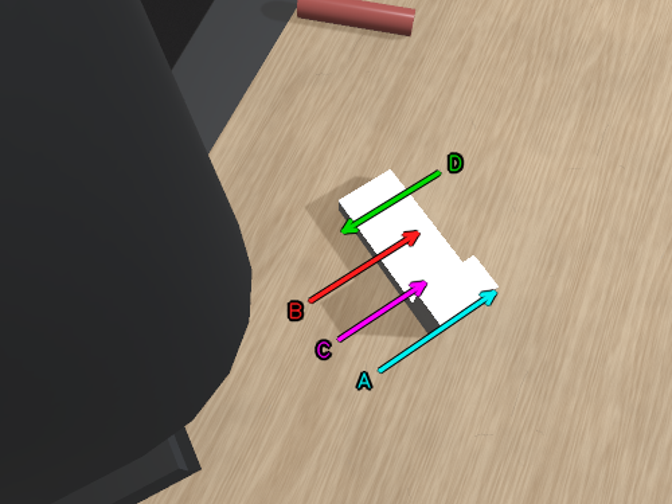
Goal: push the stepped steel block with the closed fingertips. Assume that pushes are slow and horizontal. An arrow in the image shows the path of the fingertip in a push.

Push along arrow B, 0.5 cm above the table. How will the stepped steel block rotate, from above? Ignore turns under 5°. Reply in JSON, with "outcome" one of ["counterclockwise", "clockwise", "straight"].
{"outcome": "clockwise"}
